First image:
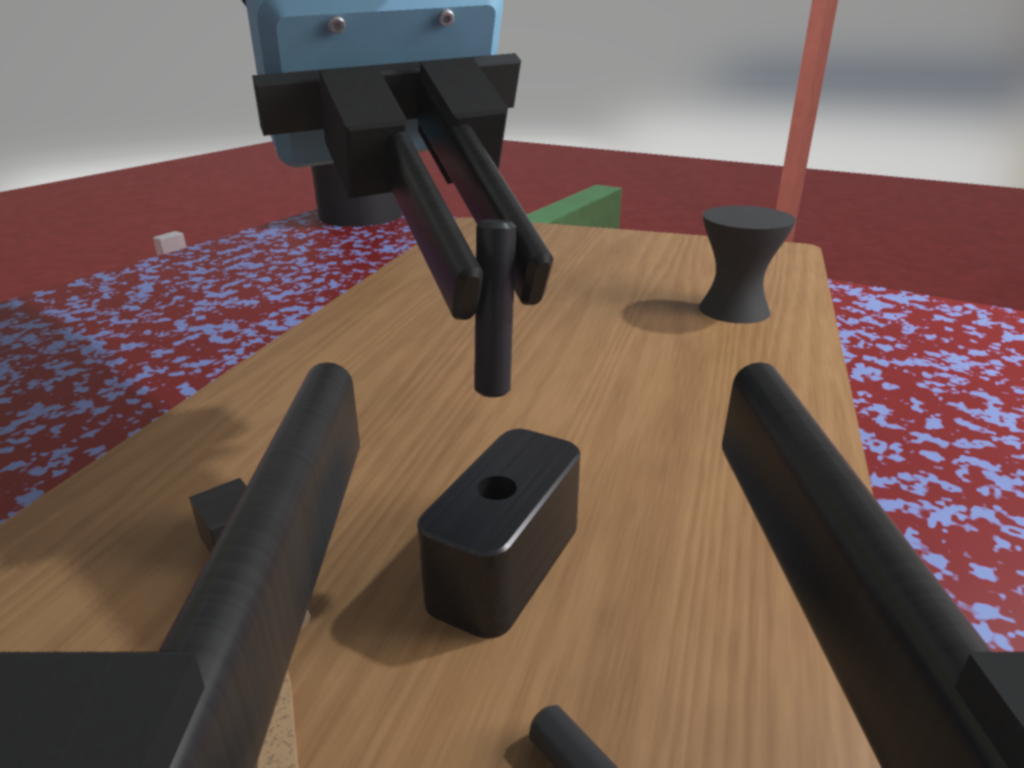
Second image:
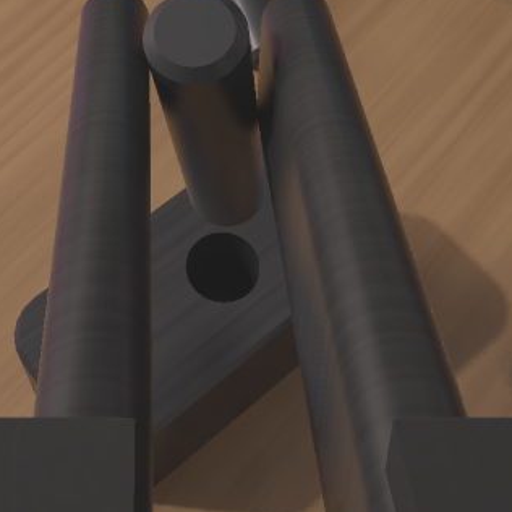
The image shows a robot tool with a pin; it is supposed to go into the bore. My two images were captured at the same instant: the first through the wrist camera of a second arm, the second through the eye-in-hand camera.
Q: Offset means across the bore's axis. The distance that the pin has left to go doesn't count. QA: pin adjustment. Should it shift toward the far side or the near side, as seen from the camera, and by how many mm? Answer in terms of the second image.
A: Far side, 2 mm
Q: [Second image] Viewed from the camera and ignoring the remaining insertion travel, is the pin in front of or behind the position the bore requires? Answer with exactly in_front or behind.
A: in_front
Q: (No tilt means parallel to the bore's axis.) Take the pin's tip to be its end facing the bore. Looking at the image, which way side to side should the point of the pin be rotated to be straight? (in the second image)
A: Left
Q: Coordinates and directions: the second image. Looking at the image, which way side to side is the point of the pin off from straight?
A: Right
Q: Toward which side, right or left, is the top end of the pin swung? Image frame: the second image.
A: left
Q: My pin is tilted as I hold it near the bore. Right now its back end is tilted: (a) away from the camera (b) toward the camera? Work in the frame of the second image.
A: b
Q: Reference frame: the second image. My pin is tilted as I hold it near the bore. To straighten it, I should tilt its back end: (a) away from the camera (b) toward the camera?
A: a
